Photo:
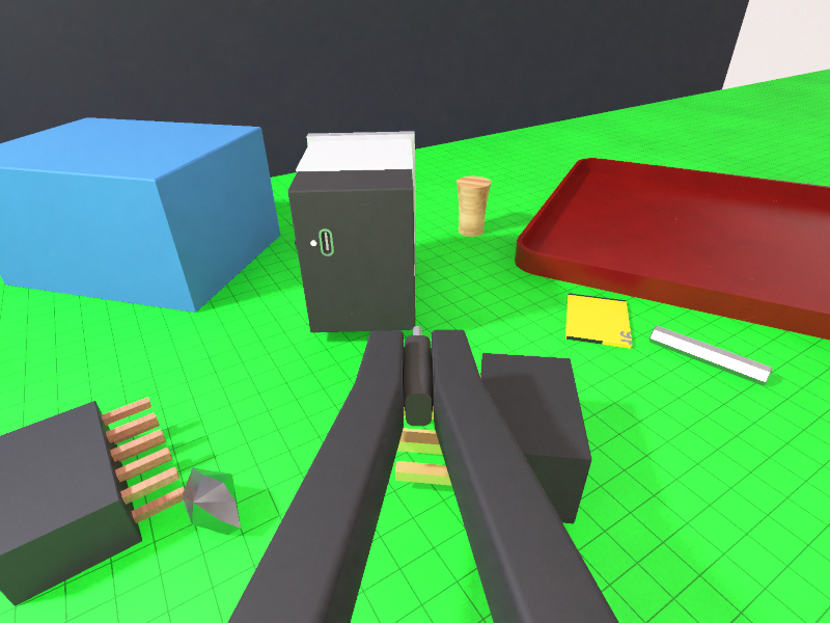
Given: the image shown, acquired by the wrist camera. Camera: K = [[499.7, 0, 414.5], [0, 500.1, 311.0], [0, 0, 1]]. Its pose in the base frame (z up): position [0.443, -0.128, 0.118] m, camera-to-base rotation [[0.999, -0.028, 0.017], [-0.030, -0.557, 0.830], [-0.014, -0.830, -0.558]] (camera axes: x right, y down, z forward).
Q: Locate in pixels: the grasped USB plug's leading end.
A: [417, 337]

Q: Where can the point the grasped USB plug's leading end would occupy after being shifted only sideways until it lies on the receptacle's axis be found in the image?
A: [308, 310]

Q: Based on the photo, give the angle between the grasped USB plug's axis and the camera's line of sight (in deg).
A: 34

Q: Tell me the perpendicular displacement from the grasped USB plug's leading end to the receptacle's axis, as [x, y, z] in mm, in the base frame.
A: [-29.4, 0.0, 10.2]

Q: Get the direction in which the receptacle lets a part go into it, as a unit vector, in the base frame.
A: [0.00, 1.00, 0.00]

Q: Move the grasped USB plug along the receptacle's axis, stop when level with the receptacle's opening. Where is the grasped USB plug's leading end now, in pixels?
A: [413, 266]

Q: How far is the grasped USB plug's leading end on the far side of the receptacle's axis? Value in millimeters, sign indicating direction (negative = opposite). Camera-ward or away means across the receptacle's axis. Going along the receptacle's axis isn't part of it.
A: +6

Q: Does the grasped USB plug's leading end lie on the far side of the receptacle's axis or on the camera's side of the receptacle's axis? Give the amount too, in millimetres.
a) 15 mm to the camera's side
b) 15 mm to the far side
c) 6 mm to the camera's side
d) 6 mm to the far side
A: d

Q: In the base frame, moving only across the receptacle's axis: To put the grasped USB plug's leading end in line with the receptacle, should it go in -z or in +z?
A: +z

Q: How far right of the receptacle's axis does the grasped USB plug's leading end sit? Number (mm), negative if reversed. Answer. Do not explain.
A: +31

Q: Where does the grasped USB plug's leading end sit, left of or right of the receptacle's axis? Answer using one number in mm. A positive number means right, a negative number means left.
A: +31

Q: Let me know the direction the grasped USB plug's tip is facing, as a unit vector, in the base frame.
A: [0.03, 1.00, -0.05]

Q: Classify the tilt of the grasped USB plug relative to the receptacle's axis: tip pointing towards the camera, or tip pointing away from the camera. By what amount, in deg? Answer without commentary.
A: 2° away

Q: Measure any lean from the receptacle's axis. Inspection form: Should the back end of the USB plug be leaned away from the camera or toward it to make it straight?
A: The back end should be leaned 2° away from the camera.

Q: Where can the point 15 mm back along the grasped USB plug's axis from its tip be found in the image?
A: [418, 370]

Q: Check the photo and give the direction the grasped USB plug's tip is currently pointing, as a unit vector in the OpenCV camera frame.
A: [0.00, -0.52, 0.85]

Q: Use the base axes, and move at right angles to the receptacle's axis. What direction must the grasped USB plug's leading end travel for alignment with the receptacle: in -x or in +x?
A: -x

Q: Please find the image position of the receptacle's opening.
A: [326, 242]

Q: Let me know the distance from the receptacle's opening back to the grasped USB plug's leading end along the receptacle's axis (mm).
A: 41

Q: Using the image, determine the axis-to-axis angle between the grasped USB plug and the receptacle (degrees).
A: 3
